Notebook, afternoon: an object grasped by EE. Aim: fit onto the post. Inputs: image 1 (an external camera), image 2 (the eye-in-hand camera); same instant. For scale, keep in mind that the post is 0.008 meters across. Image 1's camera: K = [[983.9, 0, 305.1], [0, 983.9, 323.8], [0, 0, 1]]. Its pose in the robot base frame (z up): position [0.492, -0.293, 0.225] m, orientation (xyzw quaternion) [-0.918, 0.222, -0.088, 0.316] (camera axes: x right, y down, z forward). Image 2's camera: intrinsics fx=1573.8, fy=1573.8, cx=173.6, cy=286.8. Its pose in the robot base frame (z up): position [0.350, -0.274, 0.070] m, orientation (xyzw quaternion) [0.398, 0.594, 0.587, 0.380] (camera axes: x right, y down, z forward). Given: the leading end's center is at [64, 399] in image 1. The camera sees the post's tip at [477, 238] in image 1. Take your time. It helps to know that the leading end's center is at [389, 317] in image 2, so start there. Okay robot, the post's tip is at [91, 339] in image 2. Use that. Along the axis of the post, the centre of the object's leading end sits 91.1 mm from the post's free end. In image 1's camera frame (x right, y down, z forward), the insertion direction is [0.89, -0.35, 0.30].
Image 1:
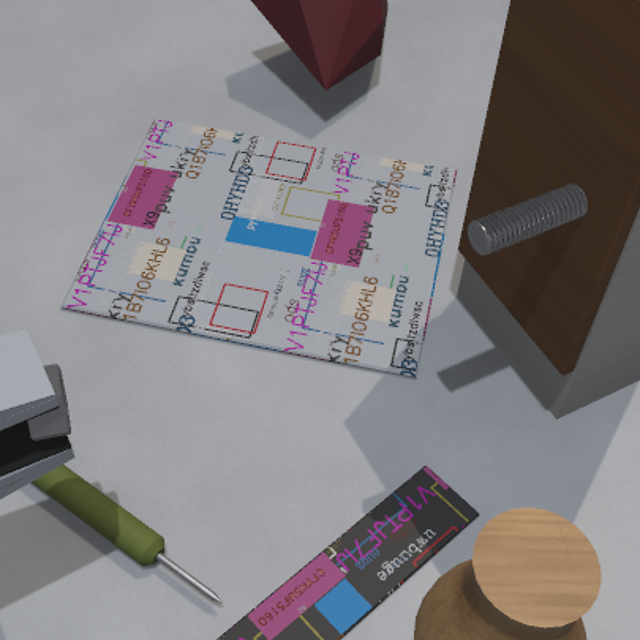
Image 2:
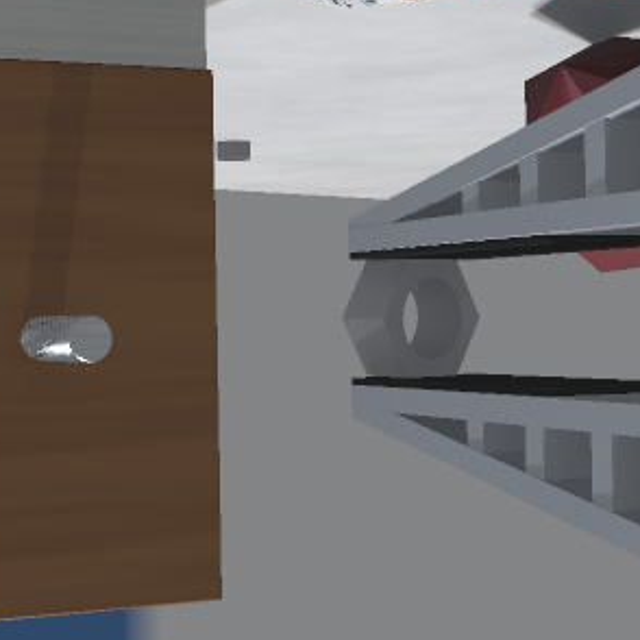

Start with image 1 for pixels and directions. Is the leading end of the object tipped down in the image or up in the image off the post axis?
Down

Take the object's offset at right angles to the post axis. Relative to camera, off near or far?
Far

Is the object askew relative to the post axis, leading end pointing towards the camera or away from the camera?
Towards

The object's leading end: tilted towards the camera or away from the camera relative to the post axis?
Towards
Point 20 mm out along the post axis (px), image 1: [396, 270]
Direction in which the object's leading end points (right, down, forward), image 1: [0.97, -0.17, 0.20]
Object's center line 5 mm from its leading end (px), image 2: [420, 317]
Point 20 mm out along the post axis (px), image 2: [136, 339]
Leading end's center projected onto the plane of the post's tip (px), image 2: [102, 322]
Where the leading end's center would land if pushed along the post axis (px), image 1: [470, 241]
